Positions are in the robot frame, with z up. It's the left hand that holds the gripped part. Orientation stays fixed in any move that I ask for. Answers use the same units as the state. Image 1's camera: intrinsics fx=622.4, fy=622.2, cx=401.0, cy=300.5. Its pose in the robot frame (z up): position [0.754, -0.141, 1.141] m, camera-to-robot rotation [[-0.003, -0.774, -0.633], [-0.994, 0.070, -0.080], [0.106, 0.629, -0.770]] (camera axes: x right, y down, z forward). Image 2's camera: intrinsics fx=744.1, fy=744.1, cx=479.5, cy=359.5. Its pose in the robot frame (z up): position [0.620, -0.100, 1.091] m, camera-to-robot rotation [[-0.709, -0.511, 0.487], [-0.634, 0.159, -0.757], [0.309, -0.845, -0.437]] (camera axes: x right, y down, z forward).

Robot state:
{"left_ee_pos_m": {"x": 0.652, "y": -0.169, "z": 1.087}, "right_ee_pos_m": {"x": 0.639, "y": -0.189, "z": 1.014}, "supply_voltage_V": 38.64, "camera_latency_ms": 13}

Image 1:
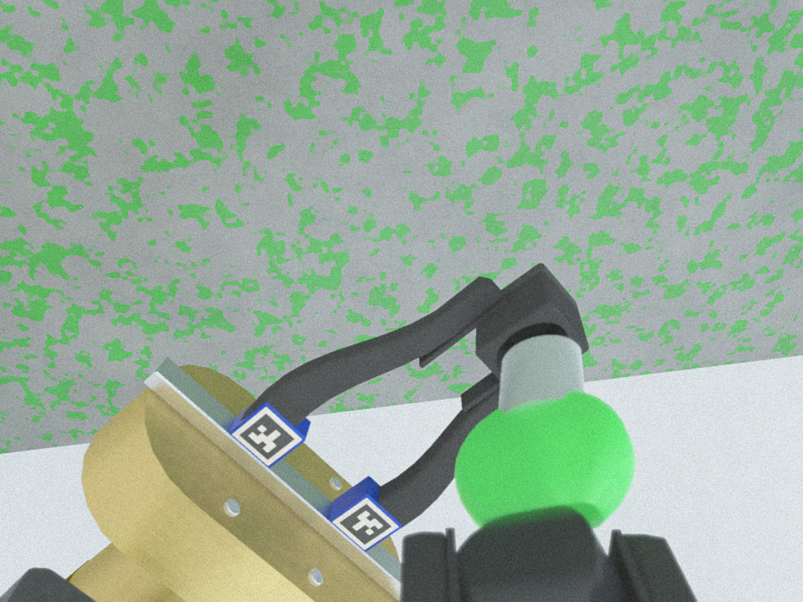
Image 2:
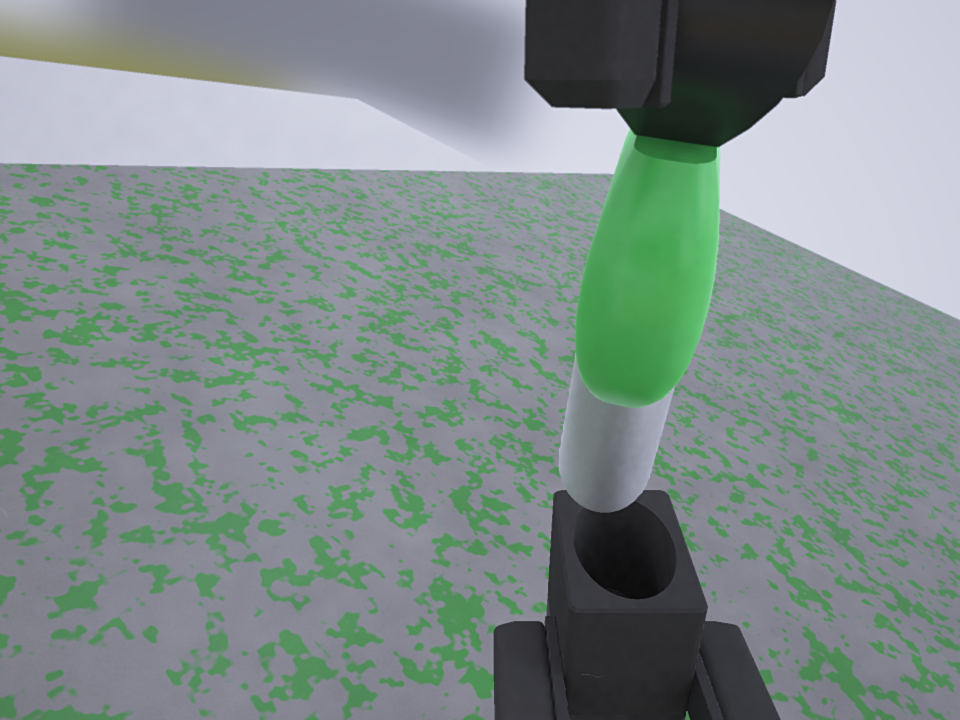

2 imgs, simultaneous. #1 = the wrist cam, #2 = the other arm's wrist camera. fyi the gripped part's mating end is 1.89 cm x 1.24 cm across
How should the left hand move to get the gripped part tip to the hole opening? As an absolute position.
{"x": 0.645, "y": -0.170, "z": 1.078}
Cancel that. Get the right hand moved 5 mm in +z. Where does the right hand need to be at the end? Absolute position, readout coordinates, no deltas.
{"x": 0.639, "y": -0.189, "z": 1.019}
